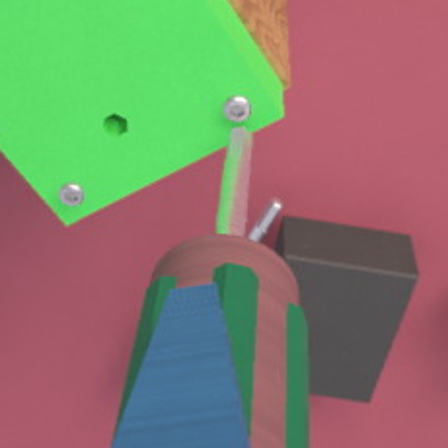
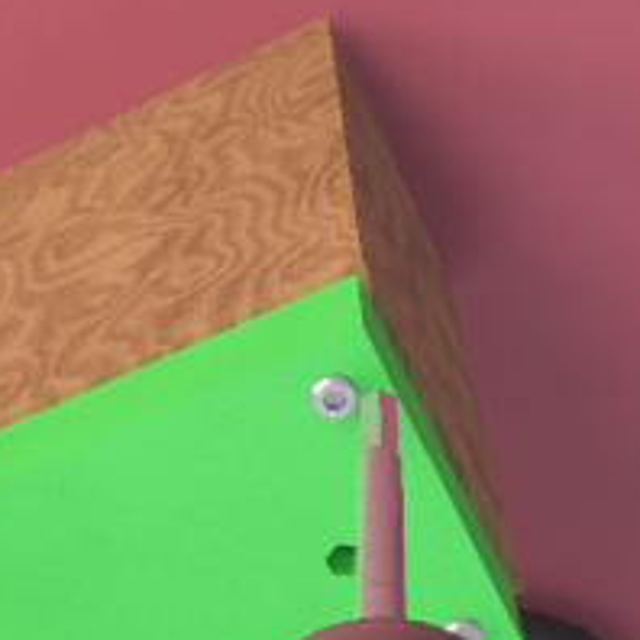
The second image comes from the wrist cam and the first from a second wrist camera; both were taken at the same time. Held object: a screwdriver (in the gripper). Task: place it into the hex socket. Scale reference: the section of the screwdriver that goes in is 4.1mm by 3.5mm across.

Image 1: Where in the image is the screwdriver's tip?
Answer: (240, 136)

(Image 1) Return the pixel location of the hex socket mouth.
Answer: (115, 125)

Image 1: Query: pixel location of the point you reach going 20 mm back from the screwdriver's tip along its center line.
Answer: (233, 201)

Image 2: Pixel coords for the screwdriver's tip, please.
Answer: (379, 404)

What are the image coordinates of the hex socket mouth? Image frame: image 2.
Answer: (346, 560)

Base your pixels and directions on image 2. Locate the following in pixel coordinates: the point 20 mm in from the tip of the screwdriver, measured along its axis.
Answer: (380, 530)

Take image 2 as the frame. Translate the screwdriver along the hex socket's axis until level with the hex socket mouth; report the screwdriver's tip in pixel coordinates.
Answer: (377, 391)

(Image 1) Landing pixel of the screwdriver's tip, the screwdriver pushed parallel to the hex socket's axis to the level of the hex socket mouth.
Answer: (240, 128)

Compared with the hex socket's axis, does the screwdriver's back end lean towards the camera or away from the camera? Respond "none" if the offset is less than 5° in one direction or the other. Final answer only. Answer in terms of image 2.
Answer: none

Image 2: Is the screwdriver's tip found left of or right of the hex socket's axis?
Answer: right

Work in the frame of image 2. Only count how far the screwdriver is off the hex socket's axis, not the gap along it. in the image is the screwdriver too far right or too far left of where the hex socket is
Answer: too far right

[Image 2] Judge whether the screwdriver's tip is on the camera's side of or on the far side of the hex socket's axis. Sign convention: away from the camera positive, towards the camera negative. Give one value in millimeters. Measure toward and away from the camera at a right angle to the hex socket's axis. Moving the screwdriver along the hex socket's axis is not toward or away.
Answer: -20.4

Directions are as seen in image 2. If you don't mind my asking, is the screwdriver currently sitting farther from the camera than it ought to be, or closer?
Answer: closer

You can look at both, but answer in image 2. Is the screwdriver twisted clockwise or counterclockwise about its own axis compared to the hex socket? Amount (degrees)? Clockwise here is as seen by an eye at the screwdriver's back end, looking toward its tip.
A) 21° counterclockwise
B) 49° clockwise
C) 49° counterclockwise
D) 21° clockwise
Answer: D

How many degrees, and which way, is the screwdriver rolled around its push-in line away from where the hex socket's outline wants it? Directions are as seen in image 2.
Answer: 21° clockwise.

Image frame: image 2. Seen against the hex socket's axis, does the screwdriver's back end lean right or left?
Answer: left

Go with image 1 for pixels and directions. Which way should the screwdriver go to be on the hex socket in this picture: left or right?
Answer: left
